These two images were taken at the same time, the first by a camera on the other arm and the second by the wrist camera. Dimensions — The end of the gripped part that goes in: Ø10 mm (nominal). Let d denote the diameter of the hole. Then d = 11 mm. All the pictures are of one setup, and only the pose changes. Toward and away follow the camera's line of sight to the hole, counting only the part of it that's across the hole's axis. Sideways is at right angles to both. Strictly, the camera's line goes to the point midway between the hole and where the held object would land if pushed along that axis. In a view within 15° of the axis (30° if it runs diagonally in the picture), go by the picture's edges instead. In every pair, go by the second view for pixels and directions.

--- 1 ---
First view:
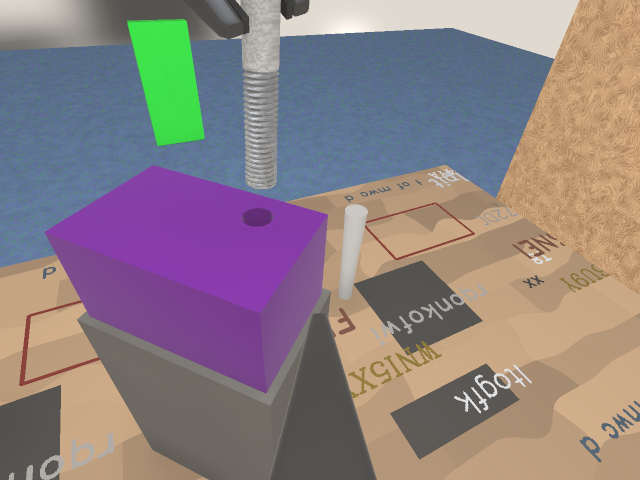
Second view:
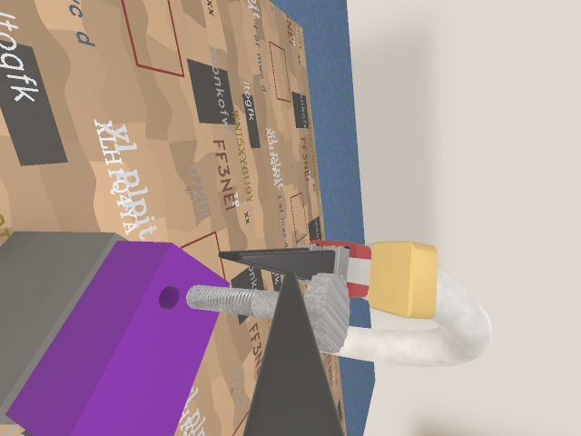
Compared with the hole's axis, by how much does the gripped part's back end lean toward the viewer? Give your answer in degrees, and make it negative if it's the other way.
3
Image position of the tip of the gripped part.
(194, 296)

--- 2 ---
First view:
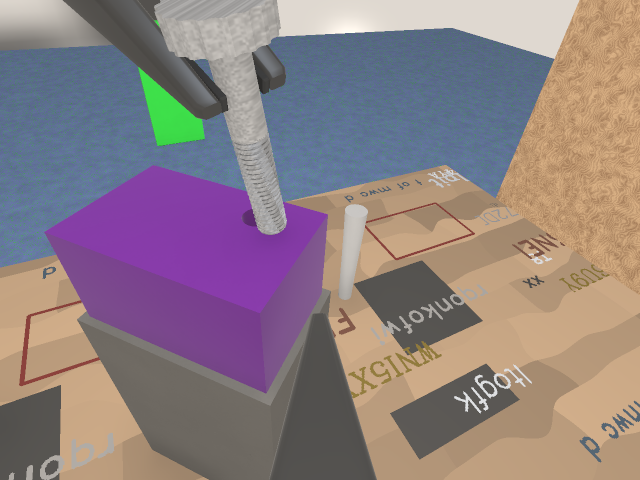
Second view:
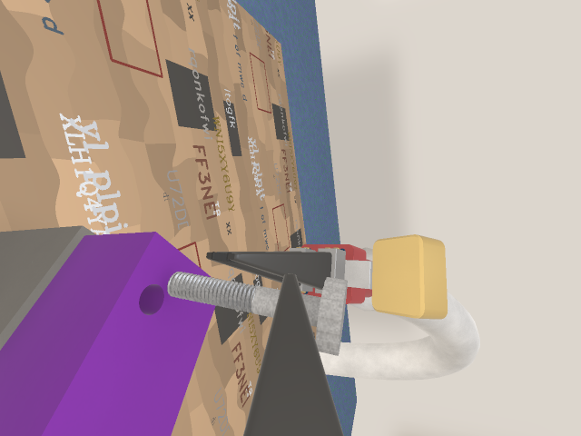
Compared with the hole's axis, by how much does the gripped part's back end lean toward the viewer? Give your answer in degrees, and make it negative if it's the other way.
-10
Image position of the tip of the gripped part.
(175, 283)

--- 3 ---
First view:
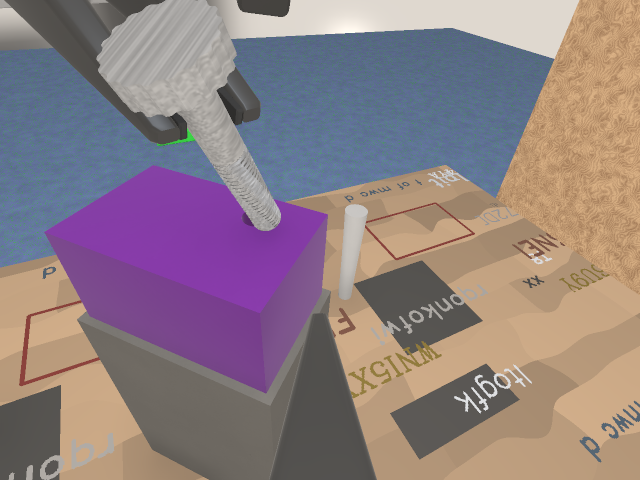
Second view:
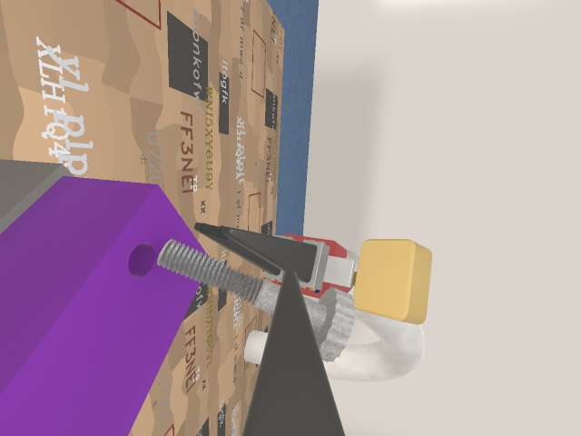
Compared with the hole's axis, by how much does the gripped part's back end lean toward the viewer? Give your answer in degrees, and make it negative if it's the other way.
-23
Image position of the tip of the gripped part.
(164, 251)

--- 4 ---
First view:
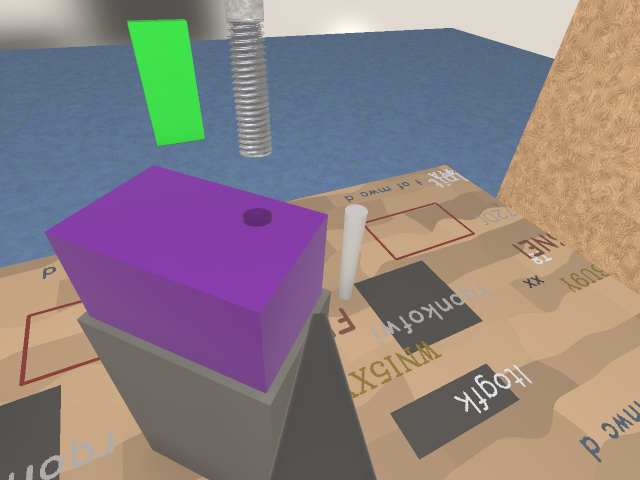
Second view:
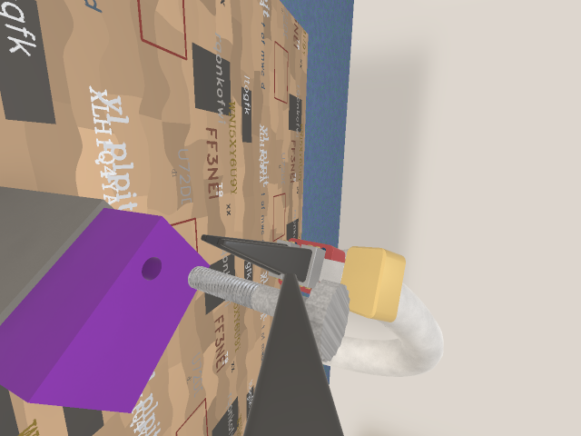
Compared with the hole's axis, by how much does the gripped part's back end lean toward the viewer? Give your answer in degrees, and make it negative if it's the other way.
8
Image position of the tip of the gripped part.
(196, 276)

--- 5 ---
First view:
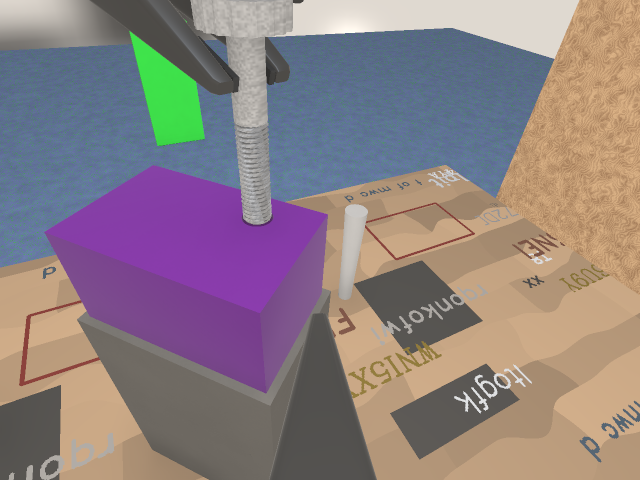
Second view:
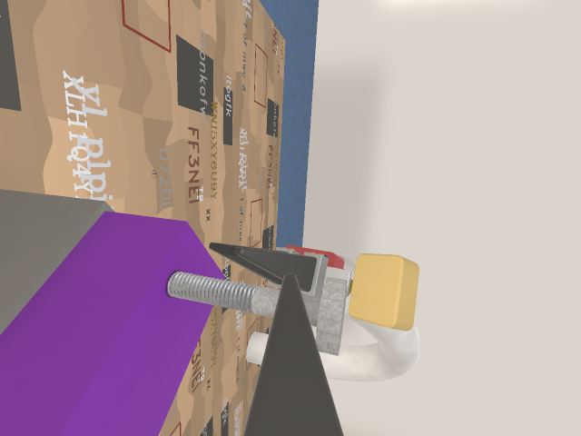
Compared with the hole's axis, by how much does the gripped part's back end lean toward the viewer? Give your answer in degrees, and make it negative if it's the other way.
0
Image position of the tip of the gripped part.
(175, 283)

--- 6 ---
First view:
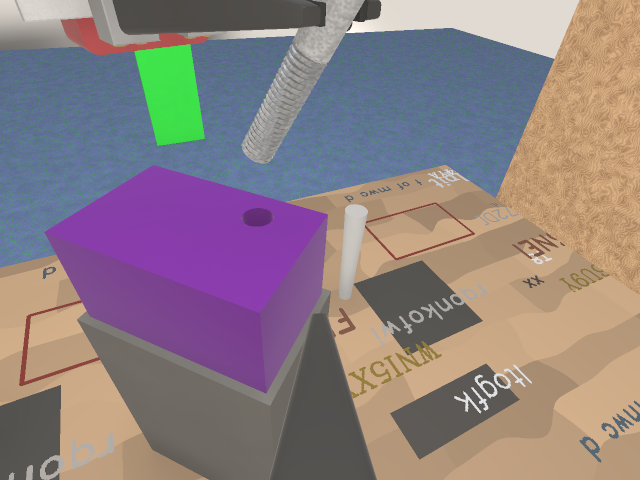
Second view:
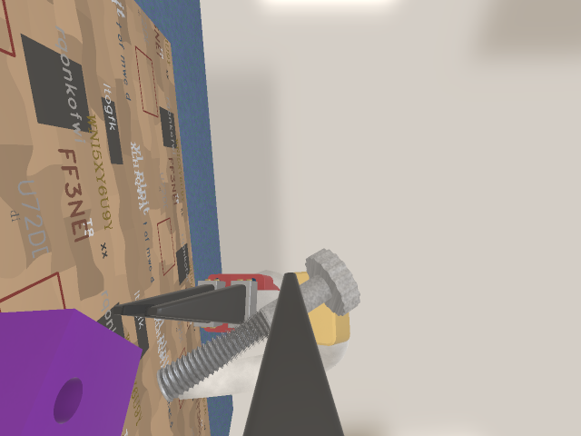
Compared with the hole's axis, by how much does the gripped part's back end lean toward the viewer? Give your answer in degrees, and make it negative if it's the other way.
-3
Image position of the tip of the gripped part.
(163, 386)
